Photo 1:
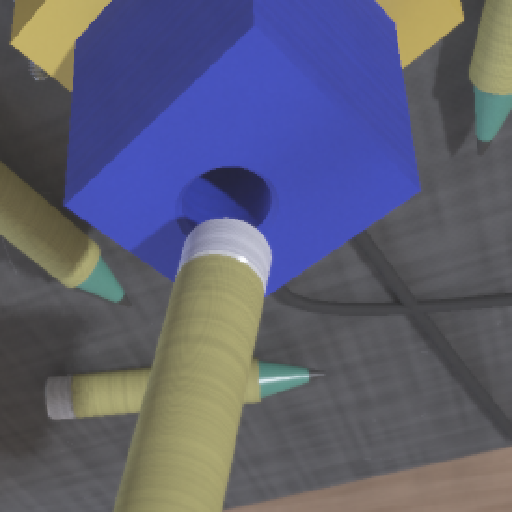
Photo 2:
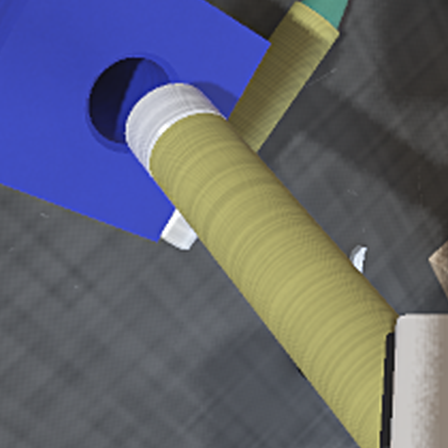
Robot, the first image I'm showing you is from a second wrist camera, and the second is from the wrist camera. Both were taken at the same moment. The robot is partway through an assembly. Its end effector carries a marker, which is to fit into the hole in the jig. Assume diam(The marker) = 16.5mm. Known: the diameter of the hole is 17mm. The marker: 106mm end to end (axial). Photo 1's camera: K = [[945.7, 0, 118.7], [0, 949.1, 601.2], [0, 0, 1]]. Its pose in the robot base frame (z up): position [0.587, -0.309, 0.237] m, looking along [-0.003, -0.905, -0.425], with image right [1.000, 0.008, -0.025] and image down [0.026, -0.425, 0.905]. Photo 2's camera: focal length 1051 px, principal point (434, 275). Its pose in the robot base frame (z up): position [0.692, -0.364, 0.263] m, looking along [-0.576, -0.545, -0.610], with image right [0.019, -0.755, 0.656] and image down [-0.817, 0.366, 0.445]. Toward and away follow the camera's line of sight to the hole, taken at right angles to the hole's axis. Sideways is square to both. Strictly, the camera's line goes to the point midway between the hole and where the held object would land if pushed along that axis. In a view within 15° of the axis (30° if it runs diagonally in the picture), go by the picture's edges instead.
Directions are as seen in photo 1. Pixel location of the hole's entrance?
(226, 209)
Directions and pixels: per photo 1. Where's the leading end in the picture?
(227, 252)
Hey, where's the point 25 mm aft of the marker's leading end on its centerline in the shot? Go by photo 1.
(205, 349)
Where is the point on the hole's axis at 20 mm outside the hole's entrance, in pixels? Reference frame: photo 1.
(229, 290)
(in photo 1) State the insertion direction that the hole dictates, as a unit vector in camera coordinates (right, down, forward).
[0.03, -0.90, 0.43]
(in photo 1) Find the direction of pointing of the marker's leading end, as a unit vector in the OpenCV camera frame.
[0.21, -0.85, 0.49]
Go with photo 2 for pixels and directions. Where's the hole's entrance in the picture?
(135, 103)
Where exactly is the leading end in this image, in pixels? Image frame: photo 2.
(166, 120)
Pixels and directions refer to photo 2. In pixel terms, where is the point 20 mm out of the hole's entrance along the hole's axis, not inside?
(190, 143)
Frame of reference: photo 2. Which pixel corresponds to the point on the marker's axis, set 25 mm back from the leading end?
(232, 200)
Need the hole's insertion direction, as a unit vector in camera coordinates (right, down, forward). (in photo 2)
[-0.66, -0.45, 0.61]
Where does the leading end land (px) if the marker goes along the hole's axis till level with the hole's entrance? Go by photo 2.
(139, 101)
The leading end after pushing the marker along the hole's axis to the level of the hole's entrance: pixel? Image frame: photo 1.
(226, 213)
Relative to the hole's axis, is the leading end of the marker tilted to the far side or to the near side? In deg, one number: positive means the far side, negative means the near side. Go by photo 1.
6
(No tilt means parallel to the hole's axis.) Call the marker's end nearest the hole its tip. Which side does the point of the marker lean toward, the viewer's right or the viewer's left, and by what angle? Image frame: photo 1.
The viewer's right, 10°
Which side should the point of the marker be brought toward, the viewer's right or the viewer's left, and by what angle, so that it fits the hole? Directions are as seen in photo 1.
The viewer's left, 10°
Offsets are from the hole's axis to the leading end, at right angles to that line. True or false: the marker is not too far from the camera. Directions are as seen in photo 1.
False
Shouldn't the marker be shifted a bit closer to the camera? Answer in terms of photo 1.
Yes
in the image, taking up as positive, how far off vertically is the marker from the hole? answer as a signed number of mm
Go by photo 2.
+1 mm
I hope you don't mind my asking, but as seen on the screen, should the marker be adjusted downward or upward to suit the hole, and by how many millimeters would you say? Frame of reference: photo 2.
Downward, 1 mm
